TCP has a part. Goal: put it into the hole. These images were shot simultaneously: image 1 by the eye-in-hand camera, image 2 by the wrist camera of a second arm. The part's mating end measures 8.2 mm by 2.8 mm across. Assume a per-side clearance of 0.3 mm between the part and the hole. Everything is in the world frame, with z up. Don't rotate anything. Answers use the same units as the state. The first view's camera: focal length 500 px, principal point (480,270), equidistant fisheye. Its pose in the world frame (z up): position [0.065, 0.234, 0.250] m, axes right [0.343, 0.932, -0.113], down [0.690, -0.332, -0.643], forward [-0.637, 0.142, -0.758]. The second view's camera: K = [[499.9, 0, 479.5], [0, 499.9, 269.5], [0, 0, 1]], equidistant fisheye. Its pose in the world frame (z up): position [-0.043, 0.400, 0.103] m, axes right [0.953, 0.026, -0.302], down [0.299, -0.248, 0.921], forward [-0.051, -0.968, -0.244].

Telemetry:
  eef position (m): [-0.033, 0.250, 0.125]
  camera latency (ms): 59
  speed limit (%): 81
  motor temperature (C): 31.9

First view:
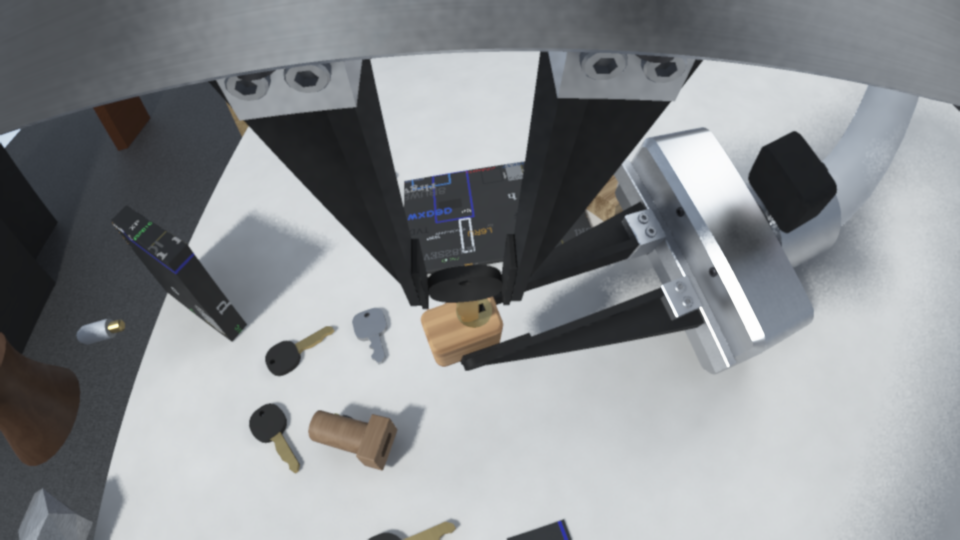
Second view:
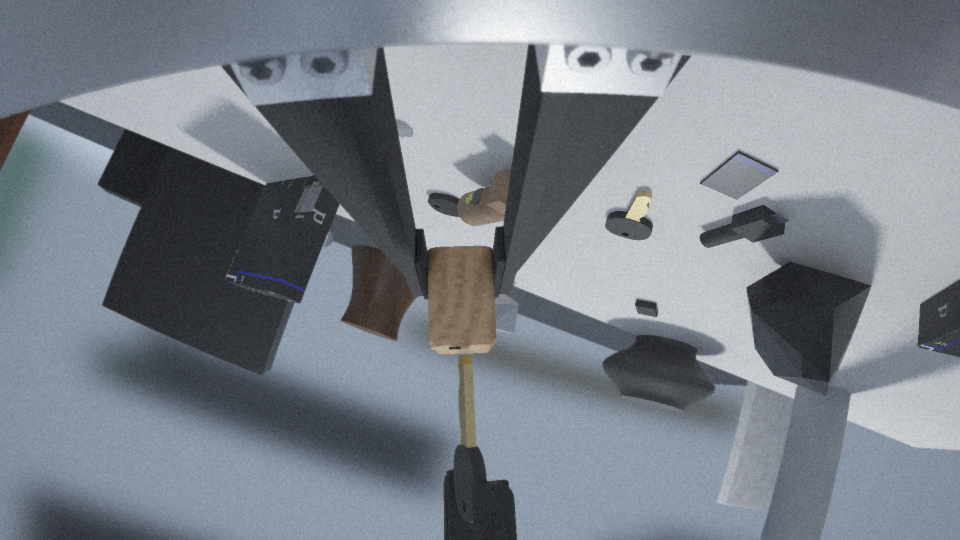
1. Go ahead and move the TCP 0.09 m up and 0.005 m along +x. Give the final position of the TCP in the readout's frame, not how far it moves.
[-0.028, 0.250, 0.215]
